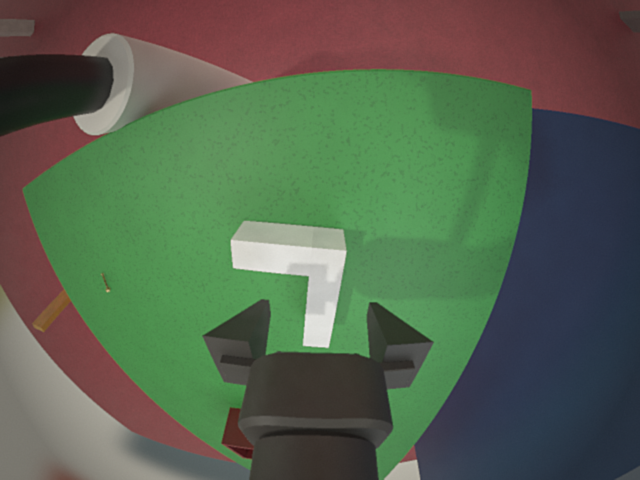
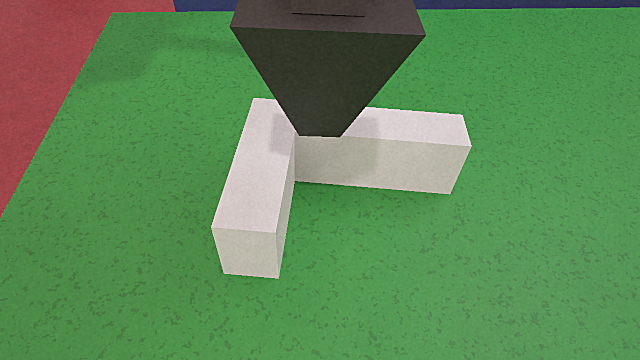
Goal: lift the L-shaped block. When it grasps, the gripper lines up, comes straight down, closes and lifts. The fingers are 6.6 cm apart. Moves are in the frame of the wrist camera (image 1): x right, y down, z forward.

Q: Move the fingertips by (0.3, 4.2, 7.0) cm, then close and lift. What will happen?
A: It's held firmly, and lifts cleanly.

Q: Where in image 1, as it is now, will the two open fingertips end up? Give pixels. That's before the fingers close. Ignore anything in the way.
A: (288, 328) and (355, 330)
